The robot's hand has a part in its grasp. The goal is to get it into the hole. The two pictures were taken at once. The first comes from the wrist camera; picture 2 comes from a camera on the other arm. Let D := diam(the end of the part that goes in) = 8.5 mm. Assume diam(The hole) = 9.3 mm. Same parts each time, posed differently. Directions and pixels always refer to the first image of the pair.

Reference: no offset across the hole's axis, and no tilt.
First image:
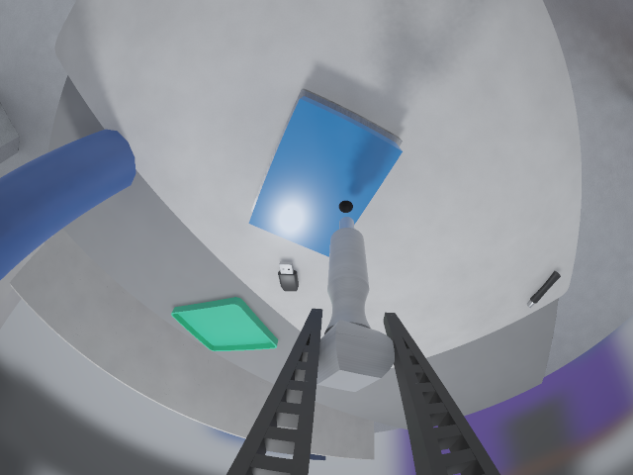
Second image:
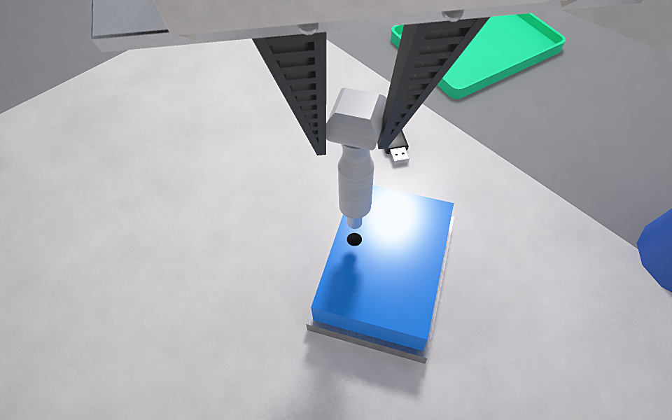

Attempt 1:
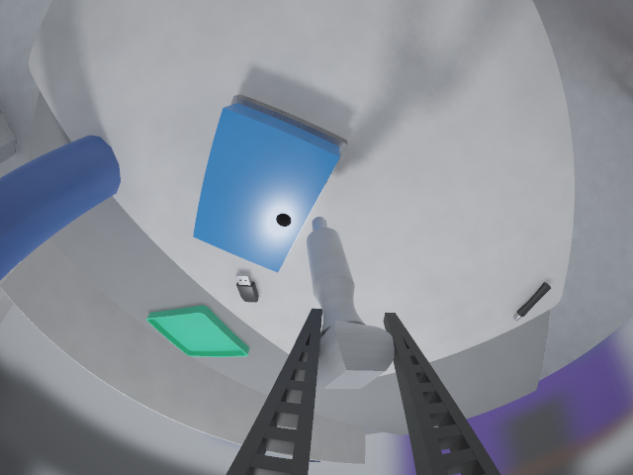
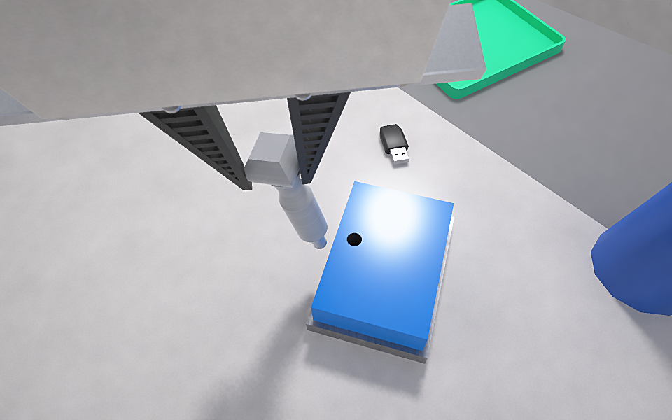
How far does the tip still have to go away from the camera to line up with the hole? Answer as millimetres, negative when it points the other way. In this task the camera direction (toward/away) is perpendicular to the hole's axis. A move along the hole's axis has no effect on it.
5.1
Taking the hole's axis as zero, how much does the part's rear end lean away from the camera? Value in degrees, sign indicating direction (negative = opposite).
-3
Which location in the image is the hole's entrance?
[283, 220]

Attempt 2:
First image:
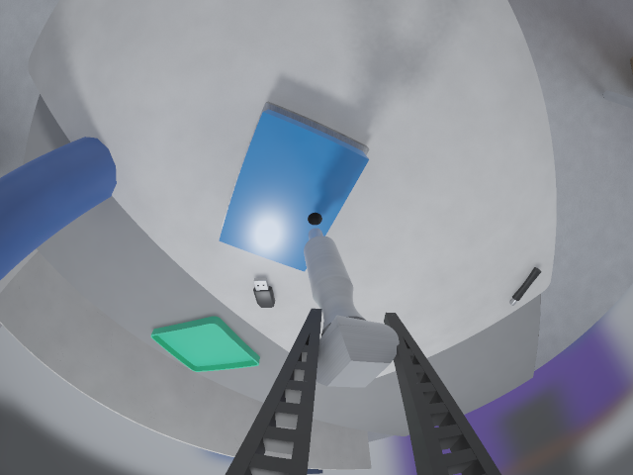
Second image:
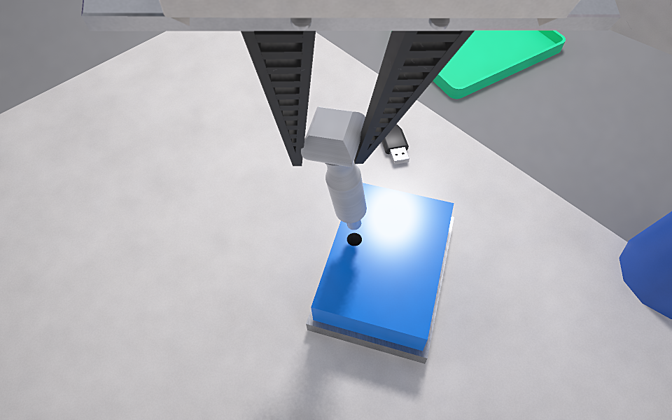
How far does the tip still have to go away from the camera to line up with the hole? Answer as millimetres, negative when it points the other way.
-2.4
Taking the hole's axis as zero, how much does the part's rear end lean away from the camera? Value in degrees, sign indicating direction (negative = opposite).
-4
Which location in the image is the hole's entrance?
[314, 219]

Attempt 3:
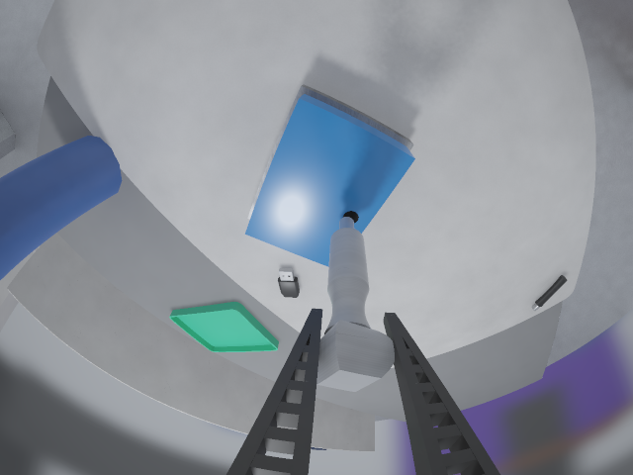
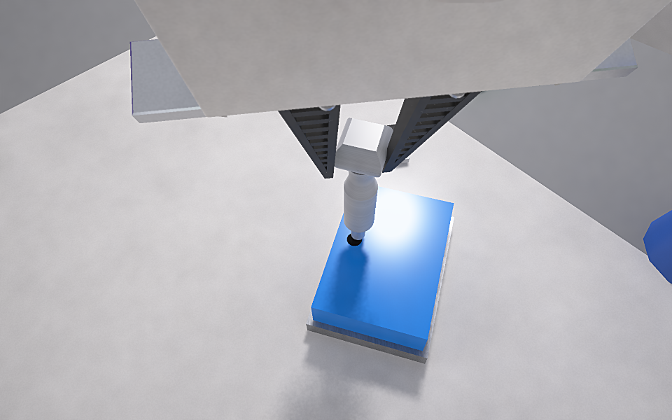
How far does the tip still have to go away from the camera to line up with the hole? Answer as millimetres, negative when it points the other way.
-1.4
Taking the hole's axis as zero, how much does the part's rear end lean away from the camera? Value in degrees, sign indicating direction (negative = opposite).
-3
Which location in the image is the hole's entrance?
[350, 217]

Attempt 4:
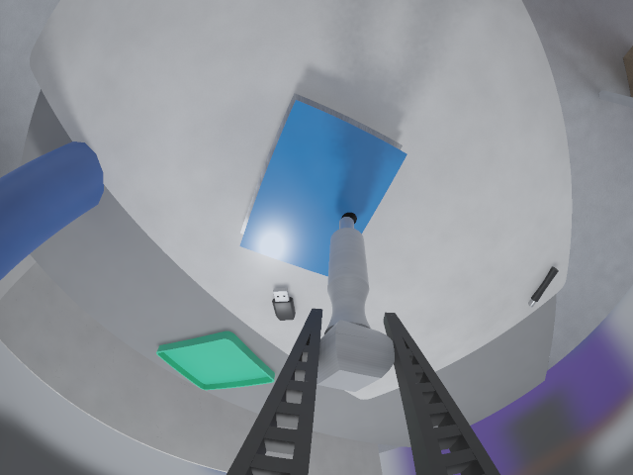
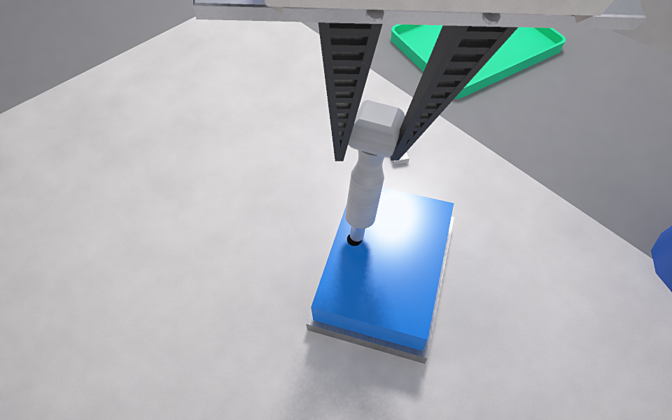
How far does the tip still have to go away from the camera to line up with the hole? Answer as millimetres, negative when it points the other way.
-0.7
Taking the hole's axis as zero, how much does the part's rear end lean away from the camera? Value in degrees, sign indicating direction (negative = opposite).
4
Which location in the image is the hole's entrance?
[349, 219]
